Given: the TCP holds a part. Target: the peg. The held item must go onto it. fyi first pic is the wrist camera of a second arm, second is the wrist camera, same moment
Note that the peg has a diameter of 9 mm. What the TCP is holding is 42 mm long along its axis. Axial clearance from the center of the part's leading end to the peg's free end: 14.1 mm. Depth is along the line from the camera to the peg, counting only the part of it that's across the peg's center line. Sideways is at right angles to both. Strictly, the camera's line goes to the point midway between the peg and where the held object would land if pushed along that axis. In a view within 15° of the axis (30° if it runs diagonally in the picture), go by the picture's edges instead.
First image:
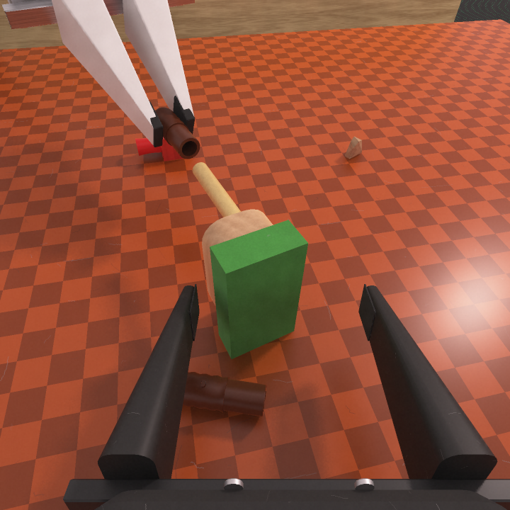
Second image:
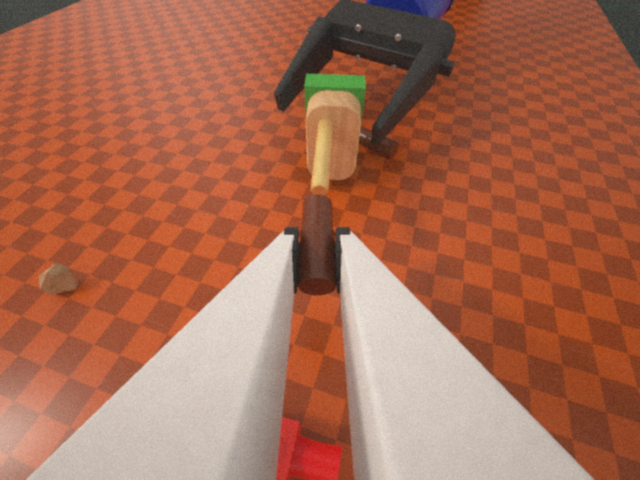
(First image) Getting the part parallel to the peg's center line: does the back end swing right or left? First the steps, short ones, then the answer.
Leading end at (189, 148)
30 mm back along its center line: (169, 126)
If it were straight, that would be at (172, 125)
The difference has a component of 2.8 px left
At about 1.58 px/mm, that's 2.8 / 1.58 = 1.8 mm
Its back end leans asin(1.8 / 30) = 3° that way, so its leading end points right
So: Right

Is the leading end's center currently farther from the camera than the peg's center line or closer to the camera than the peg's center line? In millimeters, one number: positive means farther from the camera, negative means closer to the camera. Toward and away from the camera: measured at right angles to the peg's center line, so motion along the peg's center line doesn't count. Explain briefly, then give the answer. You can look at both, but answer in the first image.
The first image: leading end at (189, 148), peg at (199, 168)
The second image: leading end at (317, 204), peg at (319, 190)
Let g be the gap along the axis, d the offset away from the first image's camera, and s the offset to the right in the first image
s ≈ 2.1 mm
In the first image it looks 12.3 mm out along the axis: 0.61 g - 0.79 d + 0.01 s = 12.3
In the second image it looks 6.3 mm out along the axis: 0.7 g + 0.66 d - 0.26 s = 6.3
Solving: g = 14.1 mm, d = -4.6 mm
So: -4.6
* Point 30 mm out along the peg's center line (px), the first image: (181, 143)
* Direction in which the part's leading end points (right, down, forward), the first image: [0.51, 0.63, -0.58]
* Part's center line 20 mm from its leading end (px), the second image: (317, 239)
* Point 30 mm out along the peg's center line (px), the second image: (315, 238)
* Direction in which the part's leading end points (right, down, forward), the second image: [0.00, -0.81, 0.59]
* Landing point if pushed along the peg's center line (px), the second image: (319, 183)
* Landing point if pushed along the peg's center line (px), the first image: (198, 160)

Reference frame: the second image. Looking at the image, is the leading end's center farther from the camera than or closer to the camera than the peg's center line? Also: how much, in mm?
5.1 mm closer
